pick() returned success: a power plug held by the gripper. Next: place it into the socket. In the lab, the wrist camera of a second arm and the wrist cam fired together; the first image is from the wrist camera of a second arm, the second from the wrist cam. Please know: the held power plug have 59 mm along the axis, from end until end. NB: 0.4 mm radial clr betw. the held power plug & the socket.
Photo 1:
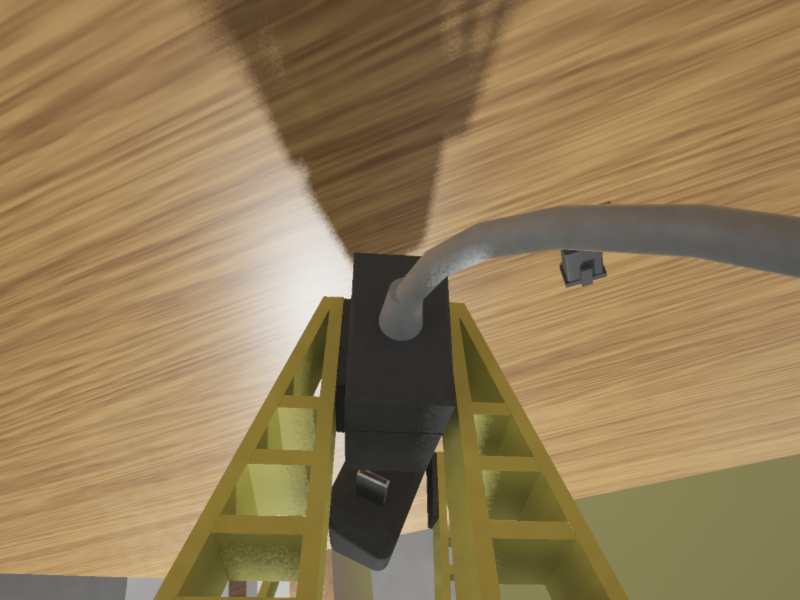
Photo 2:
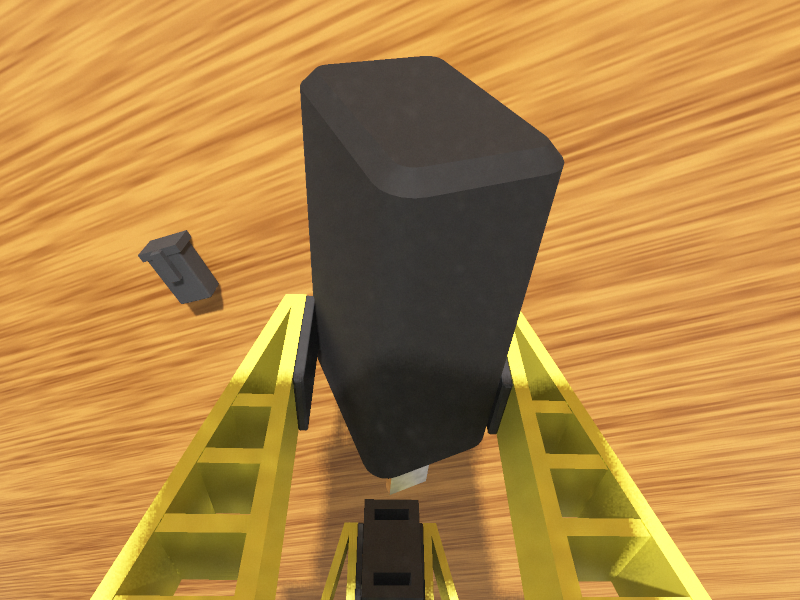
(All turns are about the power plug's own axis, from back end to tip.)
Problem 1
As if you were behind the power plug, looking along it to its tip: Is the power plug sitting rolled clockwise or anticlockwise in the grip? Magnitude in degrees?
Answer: 23.0° anticlockwise

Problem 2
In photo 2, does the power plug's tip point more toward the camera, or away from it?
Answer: Away

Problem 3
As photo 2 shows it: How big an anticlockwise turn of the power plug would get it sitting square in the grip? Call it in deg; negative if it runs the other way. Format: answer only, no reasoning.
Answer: -23.0

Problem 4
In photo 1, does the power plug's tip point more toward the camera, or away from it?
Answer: Toward
